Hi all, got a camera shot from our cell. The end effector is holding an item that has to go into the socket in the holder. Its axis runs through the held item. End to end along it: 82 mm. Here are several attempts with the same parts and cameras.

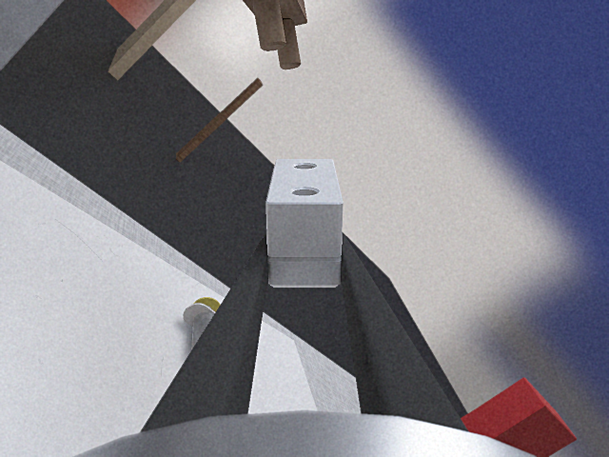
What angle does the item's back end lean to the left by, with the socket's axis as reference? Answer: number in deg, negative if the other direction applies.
+9
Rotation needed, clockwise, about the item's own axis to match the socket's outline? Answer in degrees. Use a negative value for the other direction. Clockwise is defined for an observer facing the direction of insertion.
-6
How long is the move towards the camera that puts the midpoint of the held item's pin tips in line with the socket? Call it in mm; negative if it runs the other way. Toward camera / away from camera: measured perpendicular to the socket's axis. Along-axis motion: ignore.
+5.5

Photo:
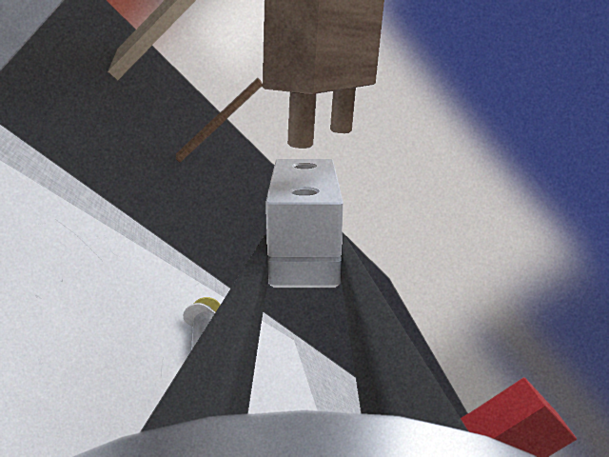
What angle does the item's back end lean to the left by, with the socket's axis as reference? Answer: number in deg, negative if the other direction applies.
-3
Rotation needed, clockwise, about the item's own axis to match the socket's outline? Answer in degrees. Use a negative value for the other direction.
-26
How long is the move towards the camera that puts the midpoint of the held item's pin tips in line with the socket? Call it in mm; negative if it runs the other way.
-3.4

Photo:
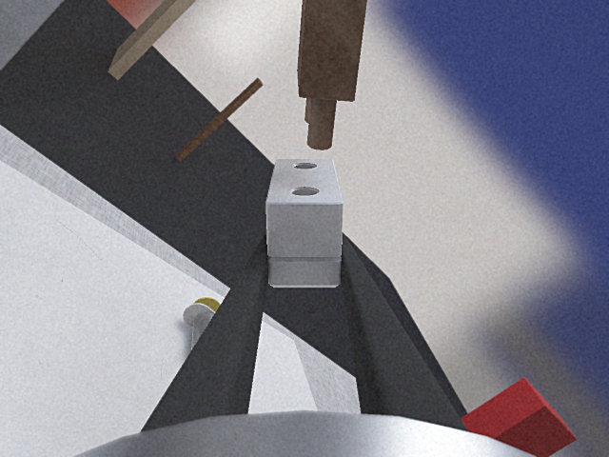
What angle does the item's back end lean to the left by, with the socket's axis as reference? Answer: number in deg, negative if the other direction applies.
-5
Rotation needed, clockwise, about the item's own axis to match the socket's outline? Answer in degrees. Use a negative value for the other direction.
+1
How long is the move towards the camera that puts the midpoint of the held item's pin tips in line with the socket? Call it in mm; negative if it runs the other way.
+2.4

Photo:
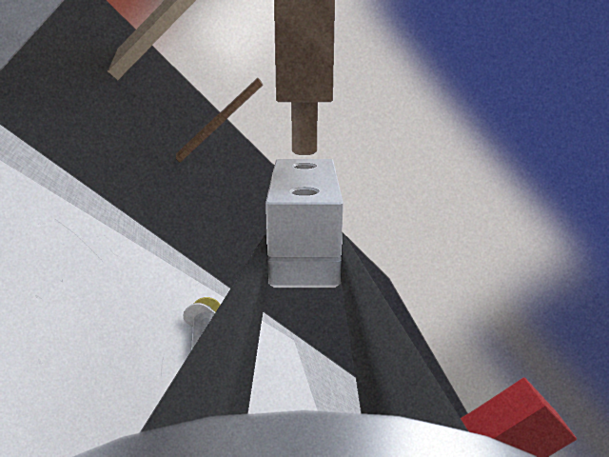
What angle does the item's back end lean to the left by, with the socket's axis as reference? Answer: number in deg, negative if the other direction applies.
0
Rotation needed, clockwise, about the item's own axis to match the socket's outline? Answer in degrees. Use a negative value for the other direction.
0
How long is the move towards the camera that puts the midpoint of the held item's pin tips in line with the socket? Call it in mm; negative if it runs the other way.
0.0

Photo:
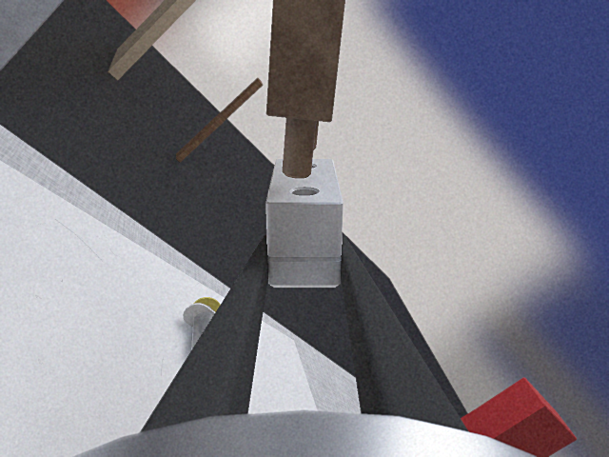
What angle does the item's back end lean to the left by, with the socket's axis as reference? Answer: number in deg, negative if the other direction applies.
-5
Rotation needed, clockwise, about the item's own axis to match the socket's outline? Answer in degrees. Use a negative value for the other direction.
-4
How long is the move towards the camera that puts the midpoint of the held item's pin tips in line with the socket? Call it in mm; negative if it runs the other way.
-17.1
